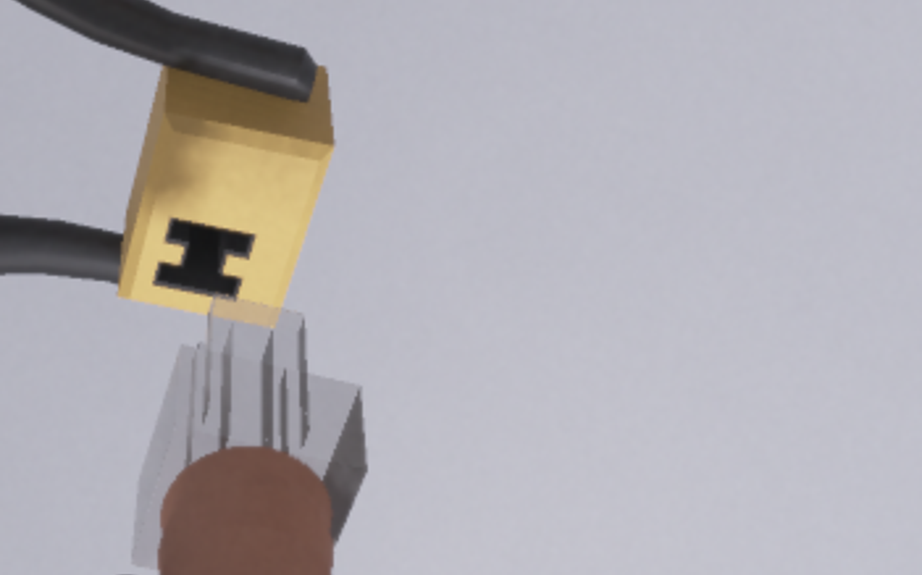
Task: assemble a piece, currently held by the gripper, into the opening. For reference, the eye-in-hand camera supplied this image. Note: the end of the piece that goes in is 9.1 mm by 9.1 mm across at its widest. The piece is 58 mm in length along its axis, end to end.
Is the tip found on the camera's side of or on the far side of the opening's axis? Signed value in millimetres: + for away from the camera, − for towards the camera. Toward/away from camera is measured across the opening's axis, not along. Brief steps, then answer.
Tip at [247, 336], opening at [203, 260]
Gap along the axis ≈ 28.2 mm
Pushed straight in, it lands at [245, 177]
Its miss has a component of 83.0 px towards the camera
Scale that way ≈ 6.96 px/mm
Offset = 83.0 / 6.96 = 11.9 mm
So: -11.9
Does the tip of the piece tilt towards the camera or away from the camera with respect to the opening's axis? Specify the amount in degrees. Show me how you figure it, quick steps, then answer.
If it were straight, the piece would be seen about 40° from end-on
It's seen about 38° from end-on
Its rear end leans 40 - 38 = 2° towards the camera, so its tip points away from the camera
So: 2° away
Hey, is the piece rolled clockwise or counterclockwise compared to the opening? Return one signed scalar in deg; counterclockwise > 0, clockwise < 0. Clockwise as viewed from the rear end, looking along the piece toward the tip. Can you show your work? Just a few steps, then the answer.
Across its tip, its midline runs from [205, 327] to [289, 346]
Matched to the opening, that would run from [204, 327] to [289, 345]
So it's rolled about 1° clockwise
So: -1
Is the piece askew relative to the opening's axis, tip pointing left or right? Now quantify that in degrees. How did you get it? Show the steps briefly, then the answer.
Tip at [247, 336]
30 mm back along its center line: [244, 562]
If it were straight, that would be at [249, 570]
The difference has a component of 4.9 px left
At about 12.15 px/mm, that's 4.9 / 12.15 = 0.4 mm
Its rear end leans asin(0.4 / 30) = 1° that way, so its tip points right
So: 1° right
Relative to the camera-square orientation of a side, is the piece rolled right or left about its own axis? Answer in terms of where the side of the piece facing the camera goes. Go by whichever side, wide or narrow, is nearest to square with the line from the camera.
Right
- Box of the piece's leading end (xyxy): [196, 294, 299, 378]
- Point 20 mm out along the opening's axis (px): [200, 371]
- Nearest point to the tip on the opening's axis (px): [198, 424]
